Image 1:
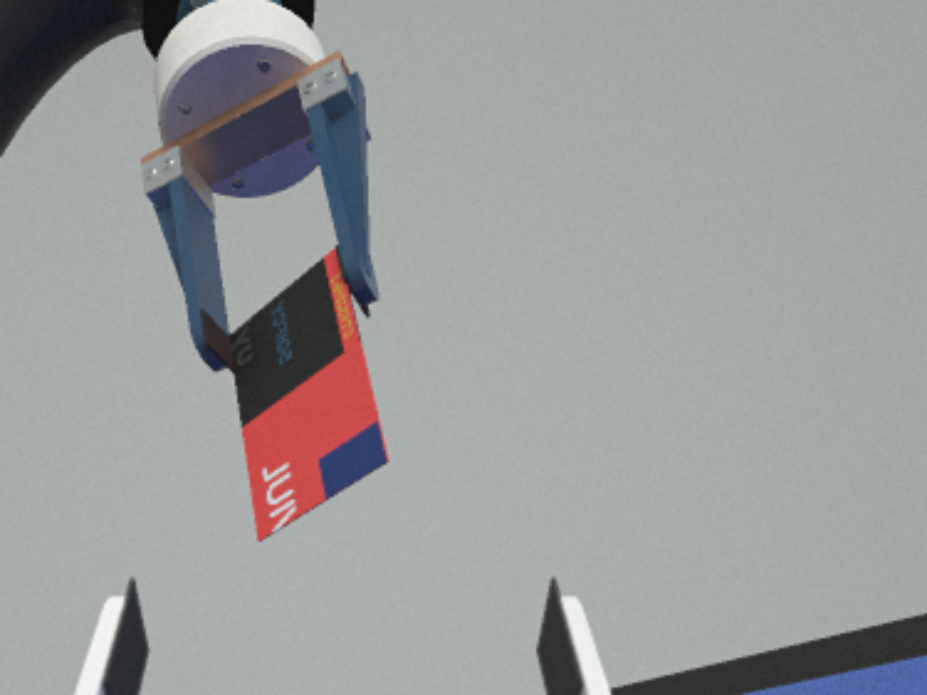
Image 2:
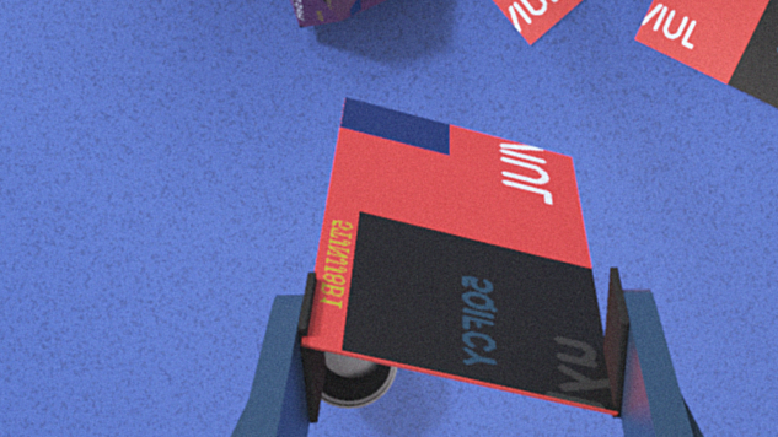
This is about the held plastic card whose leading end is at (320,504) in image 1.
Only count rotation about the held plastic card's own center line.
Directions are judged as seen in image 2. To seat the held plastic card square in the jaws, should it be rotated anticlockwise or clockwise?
anticlockwise
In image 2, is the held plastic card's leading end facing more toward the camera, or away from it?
away
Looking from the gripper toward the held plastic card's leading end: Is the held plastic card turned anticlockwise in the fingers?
no
